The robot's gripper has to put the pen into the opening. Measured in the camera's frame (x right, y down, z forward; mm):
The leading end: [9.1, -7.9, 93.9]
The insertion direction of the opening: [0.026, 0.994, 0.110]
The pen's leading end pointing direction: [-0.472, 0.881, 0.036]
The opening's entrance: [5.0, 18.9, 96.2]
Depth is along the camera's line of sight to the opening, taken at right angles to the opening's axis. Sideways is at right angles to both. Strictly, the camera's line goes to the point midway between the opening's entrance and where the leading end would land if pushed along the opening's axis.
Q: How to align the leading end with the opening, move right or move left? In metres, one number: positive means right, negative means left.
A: -0.0047
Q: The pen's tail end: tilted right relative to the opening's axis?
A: Yes
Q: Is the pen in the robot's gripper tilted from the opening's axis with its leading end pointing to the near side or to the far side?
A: Near side
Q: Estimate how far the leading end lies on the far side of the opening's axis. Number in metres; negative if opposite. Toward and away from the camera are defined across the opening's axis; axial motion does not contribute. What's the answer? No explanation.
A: 0.0009
